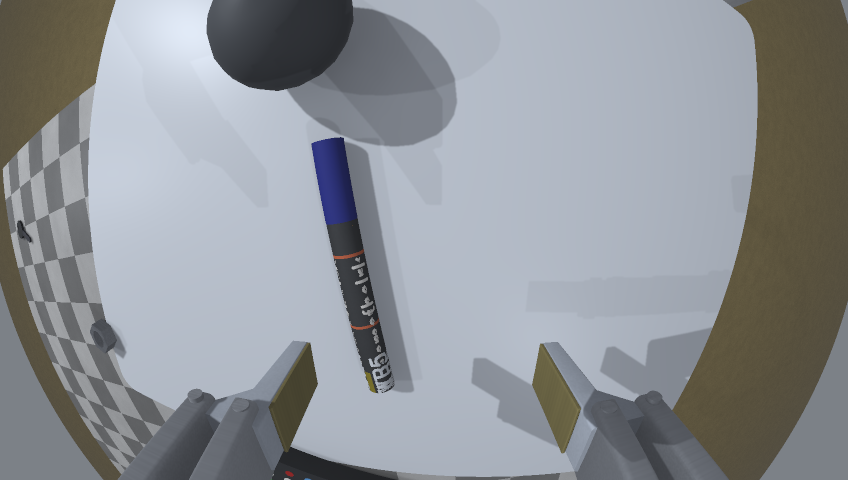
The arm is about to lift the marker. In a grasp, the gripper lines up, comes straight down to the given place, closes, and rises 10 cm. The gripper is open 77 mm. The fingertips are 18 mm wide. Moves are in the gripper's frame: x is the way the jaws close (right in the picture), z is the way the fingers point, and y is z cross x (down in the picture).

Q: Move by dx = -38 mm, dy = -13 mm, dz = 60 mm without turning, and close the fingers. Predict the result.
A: It slips out of the fingers as they lift.

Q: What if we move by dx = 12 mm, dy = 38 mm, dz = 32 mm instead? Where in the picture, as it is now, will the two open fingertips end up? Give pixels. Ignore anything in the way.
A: (368, 392) and (527, 389)

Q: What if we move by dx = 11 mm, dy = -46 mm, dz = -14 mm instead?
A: (314, 245) and (607, 246)
